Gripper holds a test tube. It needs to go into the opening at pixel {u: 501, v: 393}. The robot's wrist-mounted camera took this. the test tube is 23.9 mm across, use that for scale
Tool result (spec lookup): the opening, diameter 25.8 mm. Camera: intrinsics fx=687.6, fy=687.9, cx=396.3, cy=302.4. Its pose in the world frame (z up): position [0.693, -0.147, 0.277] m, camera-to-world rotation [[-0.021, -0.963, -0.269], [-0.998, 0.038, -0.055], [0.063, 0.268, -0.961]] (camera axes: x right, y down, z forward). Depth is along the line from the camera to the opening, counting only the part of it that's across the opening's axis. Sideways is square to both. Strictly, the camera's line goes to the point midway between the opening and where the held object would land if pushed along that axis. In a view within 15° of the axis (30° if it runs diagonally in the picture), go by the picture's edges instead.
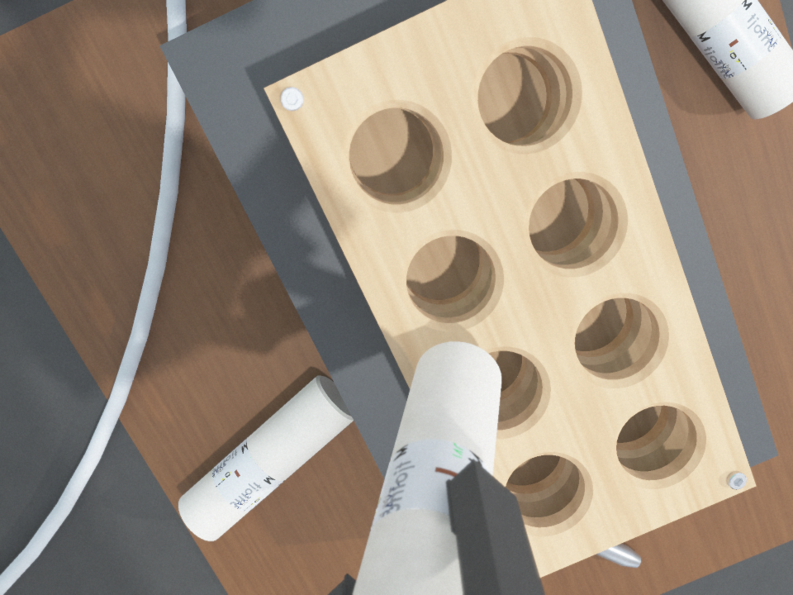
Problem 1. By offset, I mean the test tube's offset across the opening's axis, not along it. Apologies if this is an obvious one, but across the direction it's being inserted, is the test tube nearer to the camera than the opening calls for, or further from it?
nearer
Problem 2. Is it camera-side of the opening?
Yes.
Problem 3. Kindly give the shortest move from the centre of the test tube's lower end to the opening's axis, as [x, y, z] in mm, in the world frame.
[-10.7, -14.6, 0.0]
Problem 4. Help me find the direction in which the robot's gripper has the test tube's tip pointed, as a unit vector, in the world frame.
[0.24, -0.25, -0.94]
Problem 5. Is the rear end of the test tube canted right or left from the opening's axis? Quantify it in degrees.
19 degrees left
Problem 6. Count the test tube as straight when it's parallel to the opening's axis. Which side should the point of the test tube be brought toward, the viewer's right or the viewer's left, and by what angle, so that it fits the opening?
The viewer's left, 19°
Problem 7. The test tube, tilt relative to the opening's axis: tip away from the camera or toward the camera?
toward
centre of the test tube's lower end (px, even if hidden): (458, 375)
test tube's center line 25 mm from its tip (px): (447, 434)
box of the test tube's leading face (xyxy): [420, 343, 497, 406]
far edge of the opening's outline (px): (518, 428)
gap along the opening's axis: 10.5 mm
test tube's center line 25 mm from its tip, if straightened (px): (473, 413)
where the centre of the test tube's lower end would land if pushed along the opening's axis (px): (453, 362)
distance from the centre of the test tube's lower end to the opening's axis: 18.1 mm
